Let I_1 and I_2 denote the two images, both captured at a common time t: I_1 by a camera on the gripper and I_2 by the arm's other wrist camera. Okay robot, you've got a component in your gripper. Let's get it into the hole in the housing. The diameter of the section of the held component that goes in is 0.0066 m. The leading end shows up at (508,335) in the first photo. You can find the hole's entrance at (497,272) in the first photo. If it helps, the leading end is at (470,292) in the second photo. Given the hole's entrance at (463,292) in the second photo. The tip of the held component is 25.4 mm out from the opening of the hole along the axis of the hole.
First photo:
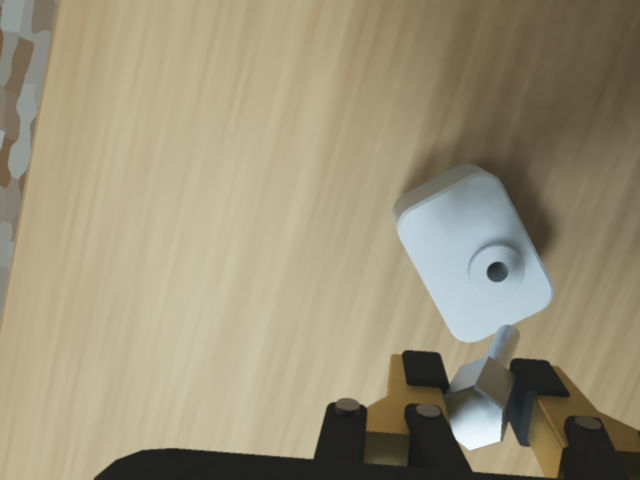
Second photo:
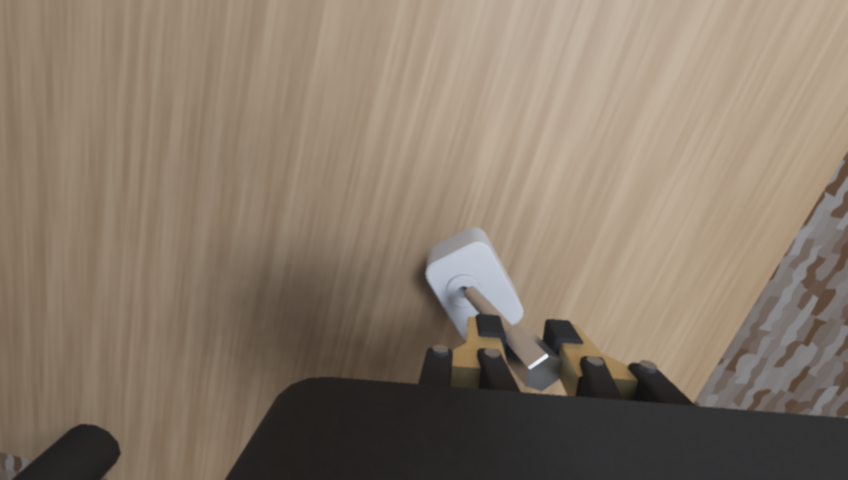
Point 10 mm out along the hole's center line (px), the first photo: (504,280)
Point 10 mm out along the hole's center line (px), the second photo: (464,301)
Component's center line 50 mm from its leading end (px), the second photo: (532,360)
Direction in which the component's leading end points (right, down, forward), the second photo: [-0.30, -0.34, 0.89]
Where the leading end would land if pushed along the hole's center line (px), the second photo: (467,271)
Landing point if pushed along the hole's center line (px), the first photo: (489,306)

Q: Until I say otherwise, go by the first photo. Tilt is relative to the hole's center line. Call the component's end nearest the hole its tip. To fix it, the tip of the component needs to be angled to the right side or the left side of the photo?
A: It needs to be angled to the left side.

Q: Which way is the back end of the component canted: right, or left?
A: It's canted left.

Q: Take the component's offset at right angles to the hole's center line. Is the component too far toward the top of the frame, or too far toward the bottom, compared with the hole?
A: Too far toward the bottom

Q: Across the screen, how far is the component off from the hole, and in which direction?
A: 2 mm to the left

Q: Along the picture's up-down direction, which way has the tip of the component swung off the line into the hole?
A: Downward

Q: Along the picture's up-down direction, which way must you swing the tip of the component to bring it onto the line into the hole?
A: Upward

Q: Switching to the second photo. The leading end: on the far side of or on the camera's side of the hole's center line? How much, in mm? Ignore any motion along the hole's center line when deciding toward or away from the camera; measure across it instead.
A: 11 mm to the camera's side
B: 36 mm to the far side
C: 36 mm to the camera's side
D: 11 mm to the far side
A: A

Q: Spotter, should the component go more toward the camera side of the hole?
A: No
